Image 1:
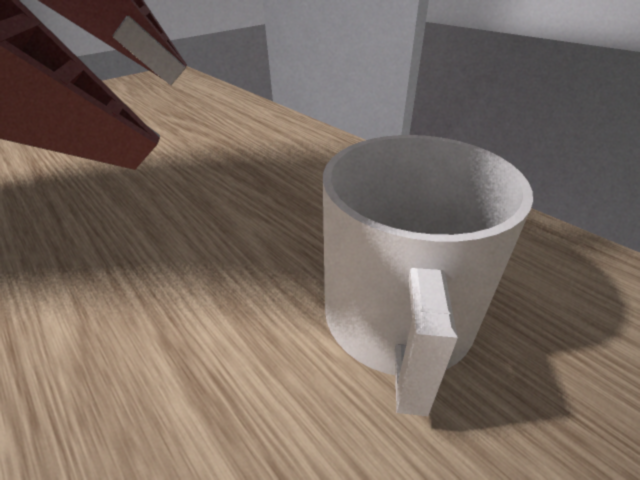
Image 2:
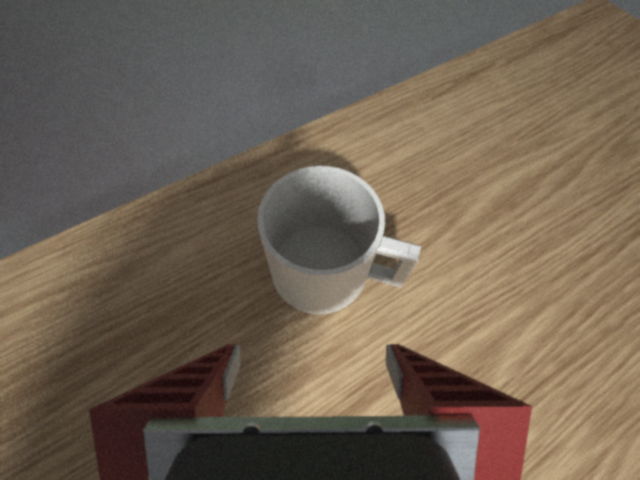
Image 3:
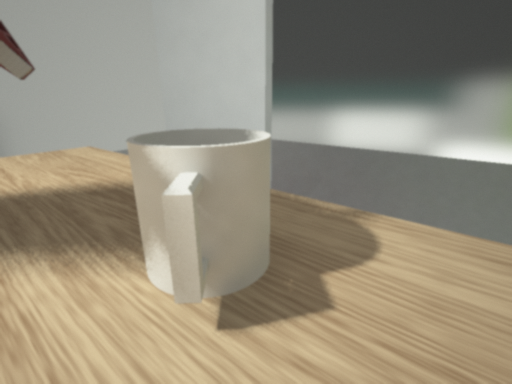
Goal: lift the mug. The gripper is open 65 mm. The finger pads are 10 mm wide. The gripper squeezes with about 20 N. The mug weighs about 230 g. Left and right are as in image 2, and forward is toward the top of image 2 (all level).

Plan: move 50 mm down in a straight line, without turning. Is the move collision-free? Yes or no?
Yes
